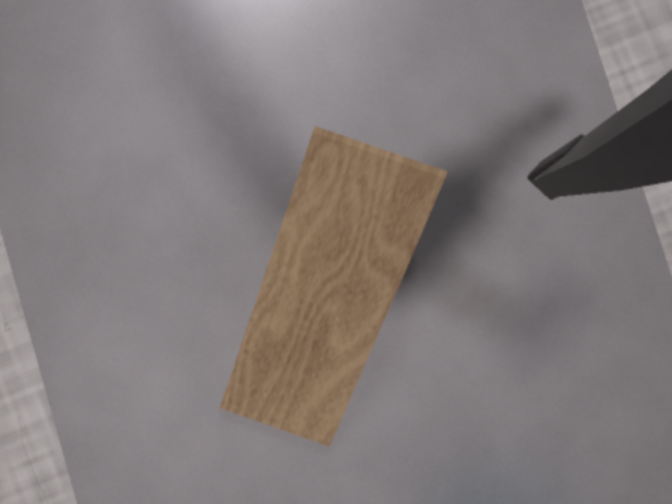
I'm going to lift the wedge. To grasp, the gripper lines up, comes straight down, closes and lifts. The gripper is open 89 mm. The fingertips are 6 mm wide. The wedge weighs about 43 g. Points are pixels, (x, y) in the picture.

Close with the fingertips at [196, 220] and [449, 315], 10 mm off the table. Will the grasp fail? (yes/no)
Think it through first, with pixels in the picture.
Way in: clear.
The fingers overlap it by 16 mm from their tips.
Width at the pads: 39 mm
Once gripped, the pads press on it head-on.
Weight: about 43 g
Center of mass: [332, 266], 1 mm horizontally from the middle of where it's gripped
The pads can hold that.
Answer: no
